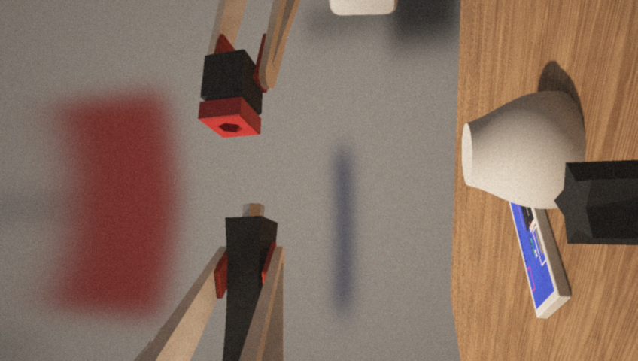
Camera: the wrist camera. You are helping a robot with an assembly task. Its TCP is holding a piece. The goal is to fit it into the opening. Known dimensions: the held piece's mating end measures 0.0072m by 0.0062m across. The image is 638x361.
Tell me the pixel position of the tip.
(253, 204)
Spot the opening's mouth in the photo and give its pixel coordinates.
(230, 127)
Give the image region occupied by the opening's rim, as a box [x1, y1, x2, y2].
[218, 122, 242, 132]
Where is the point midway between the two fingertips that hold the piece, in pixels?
(254, 253)
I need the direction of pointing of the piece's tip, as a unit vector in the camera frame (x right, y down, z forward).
[-0.02, -0.96, 0.26]
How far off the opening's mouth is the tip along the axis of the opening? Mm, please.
23 mm
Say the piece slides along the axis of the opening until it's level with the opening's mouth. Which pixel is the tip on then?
(257, 140)
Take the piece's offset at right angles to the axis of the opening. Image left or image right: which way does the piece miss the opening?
Image right
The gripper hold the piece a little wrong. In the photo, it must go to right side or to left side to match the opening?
Left side
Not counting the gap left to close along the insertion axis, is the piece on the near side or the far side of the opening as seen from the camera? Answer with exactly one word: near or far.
far
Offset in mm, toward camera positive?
-8 mm
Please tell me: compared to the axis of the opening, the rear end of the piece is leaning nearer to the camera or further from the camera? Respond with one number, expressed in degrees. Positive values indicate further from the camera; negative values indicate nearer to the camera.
-1
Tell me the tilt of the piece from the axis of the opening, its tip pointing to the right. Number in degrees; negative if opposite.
-1
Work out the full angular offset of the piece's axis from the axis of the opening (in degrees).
2 degrees
